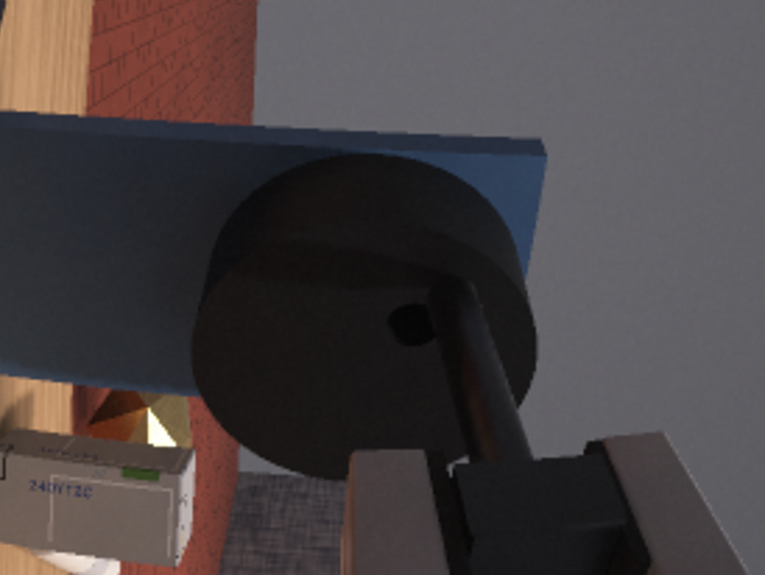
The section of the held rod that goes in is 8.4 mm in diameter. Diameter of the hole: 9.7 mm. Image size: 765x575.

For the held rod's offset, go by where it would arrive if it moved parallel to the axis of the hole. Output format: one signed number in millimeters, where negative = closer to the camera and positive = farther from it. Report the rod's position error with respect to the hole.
-9

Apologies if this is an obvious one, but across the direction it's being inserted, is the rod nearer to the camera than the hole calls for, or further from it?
nearer

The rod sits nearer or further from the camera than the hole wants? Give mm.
Nearer, 9 mm.

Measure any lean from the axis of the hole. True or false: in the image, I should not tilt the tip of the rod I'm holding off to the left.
True

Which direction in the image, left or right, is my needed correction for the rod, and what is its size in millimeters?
Left, 6 mm
